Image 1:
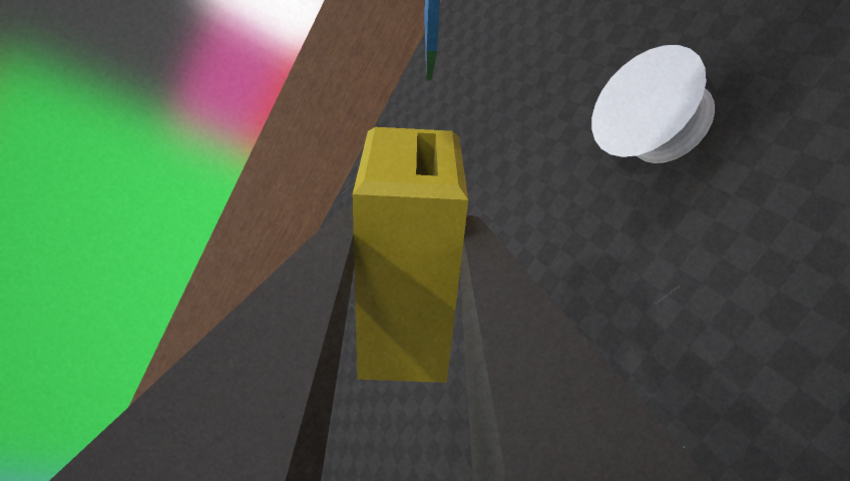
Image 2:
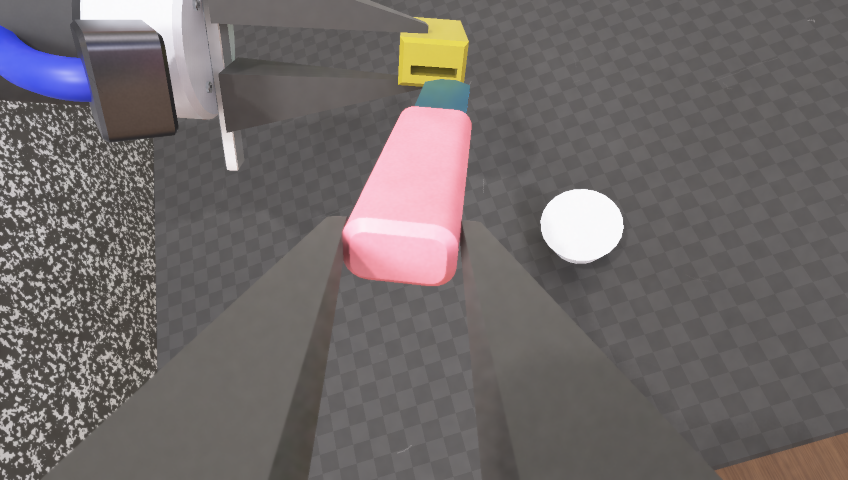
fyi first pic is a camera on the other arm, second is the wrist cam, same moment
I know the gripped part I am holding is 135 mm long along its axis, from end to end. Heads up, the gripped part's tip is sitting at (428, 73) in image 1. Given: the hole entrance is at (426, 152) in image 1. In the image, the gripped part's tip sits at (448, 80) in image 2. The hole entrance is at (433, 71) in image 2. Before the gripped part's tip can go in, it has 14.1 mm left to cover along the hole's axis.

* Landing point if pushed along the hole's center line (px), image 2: (447, 71)
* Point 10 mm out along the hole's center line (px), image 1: (429, 104)
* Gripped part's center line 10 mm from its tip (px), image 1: (430, 21)
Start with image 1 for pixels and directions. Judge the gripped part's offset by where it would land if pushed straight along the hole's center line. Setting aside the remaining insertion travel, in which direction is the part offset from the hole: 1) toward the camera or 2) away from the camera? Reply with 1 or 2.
2
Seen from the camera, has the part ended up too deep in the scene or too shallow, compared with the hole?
Too deep
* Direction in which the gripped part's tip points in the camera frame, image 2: [0.11, -0.52, 0.85]
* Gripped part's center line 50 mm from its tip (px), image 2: (437, 118)
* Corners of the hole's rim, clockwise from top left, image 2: (410, 65), (457, 68), (456, 77), (410, 74)
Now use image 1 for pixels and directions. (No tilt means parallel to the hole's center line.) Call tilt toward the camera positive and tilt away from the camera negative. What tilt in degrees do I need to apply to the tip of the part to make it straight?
+8°
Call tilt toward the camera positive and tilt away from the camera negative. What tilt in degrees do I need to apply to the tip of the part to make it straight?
+8°
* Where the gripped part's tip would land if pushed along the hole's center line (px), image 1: (424, 140)
